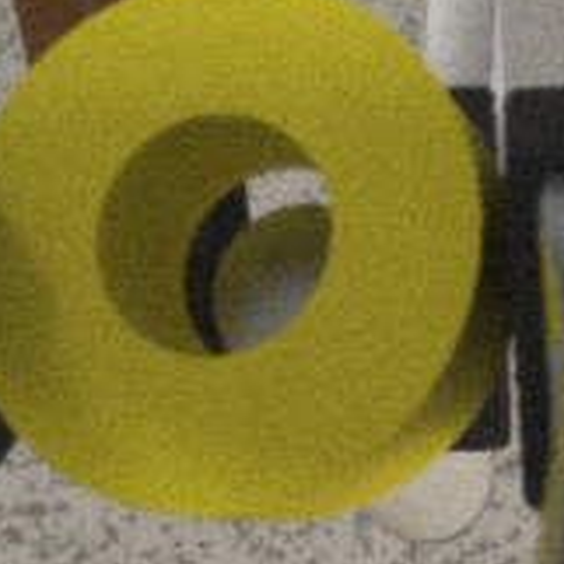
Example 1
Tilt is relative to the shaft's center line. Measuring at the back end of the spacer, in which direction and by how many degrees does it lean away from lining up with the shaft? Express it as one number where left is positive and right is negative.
+6.8°
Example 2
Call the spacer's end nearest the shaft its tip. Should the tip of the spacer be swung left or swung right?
It should be swung left.
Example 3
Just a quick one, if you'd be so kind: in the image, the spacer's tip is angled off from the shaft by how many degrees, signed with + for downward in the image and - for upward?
-2.4°
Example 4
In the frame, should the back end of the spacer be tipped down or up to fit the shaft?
up
